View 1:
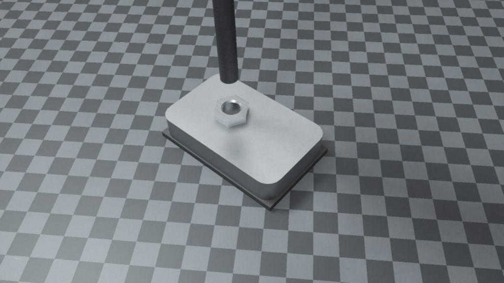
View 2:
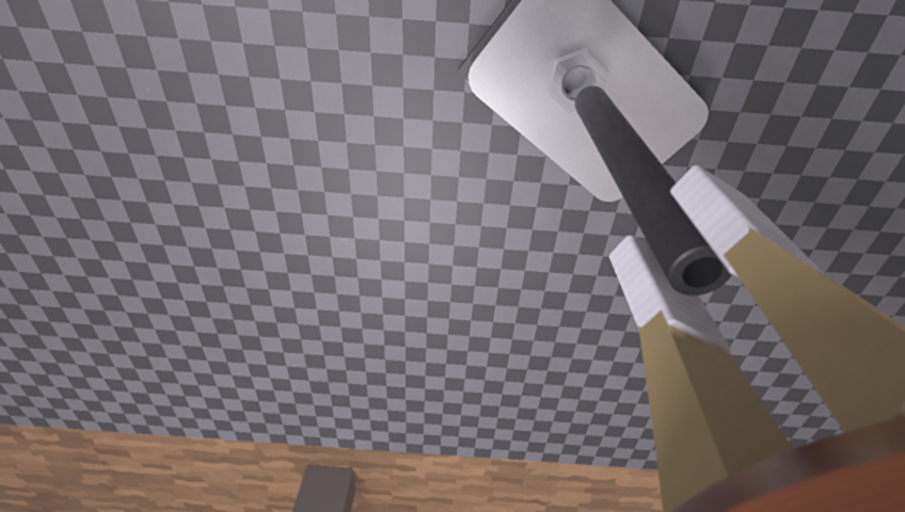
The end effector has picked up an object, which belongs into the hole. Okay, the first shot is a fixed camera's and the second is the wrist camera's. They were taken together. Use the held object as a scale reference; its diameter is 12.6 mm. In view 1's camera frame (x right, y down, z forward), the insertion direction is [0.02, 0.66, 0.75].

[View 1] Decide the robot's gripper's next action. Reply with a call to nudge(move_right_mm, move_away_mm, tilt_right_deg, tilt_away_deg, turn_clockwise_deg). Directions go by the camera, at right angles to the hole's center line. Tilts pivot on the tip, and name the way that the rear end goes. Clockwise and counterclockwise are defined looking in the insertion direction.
nudge(0.0, 0.0, 0, 0, 0)
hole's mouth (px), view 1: (231, 107)
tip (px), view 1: (229, 77)
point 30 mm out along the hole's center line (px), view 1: (229, 74)
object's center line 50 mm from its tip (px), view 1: (224, 12)
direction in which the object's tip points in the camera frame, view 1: [0.02, 0.66, 0.75]
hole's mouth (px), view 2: (578, 83)
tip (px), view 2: (590, 102)
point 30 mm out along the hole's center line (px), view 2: (592, 104)
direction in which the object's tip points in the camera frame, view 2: [0.04, -0.59, 0.81]
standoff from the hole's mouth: 27 mm
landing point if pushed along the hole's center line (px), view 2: (578, 83)
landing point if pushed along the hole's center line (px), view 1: (231, 107)
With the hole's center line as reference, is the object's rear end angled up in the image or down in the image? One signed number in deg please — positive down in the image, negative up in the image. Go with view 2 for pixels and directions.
0.0
